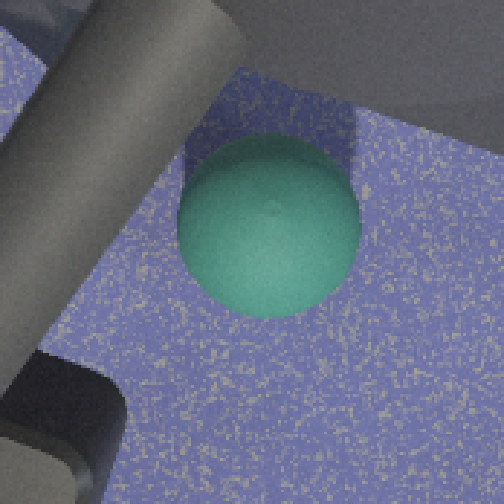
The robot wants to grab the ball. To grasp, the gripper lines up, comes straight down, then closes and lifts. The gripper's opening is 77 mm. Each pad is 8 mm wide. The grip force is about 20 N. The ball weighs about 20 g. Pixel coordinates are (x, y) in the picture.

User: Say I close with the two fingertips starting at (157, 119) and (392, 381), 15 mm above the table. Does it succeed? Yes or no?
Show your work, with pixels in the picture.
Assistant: Way in: clear.
The fingers overlap it by 25 mm from their tips.
Width at the pads: 39 mm
Once gripped, the pads press on it head-on.
Weight: about 20 g
Center of mass: (268, 225), 2 mm horizontally from the middle of where it's gripped
The pads can hold that.
Answer: Yes
